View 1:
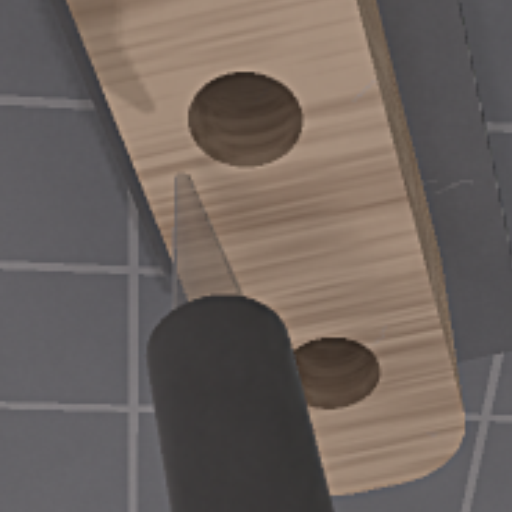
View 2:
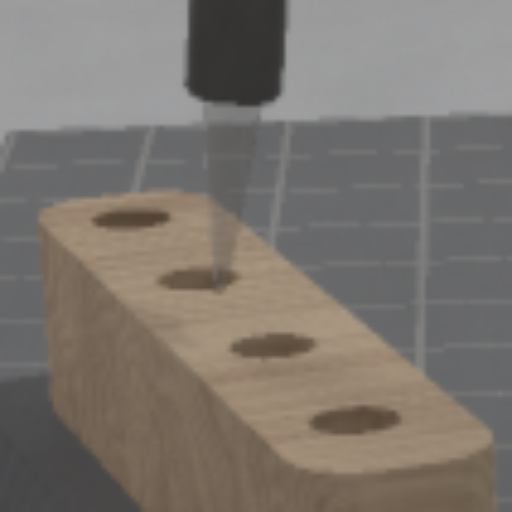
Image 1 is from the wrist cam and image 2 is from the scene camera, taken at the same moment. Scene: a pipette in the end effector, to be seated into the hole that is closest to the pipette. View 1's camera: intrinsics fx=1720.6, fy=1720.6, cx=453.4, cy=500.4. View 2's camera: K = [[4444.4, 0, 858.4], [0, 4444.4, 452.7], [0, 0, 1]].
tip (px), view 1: (182, 179)
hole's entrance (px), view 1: (245, 120)
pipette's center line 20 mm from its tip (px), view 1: (210, 310)
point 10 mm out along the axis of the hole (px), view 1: (247, 184)
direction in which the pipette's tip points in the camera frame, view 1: [-0.23, -0.69, 0.69]
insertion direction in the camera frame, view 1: [-0.10, -0.74, 0.67]
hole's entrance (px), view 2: (272, 346)
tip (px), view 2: (220, 292)
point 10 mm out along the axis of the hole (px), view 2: (267, 269)
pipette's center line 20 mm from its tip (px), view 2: (230, 135)
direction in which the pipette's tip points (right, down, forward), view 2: [-0.09, 0.97, 0.23]
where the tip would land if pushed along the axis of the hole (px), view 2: (224, 351)
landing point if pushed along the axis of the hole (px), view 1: (182, 130)
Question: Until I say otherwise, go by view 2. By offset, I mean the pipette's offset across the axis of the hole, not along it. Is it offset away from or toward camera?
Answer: Toward
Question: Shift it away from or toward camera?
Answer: Away
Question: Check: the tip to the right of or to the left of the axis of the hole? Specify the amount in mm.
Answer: 6.0 mm left
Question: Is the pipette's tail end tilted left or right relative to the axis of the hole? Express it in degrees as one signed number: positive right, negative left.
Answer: +7.0
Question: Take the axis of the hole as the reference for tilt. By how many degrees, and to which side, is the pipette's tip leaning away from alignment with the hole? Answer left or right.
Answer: 7.0 degrees, left
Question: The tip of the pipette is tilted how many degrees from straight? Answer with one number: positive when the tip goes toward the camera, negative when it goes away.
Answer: +3.4°
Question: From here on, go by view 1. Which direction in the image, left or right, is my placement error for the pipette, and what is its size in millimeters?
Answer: Left, 6.0 mm
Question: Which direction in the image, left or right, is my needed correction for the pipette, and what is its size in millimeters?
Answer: Right, 6.0 mm
